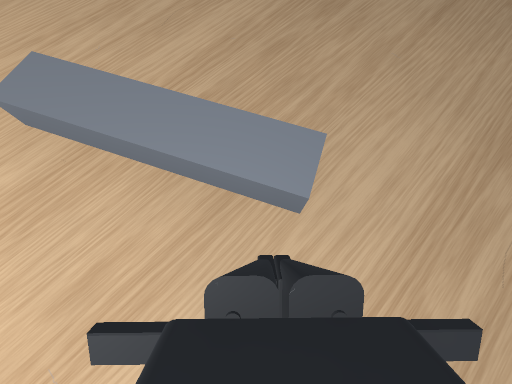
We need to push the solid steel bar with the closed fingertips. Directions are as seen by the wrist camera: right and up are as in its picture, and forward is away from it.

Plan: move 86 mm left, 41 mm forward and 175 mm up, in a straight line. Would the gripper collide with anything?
Yes.

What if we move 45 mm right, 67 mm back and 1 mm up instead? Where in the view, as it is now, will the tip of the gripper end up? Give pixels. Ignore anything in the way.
(475, 360)

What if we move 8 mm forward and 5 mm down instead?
(272, 276)
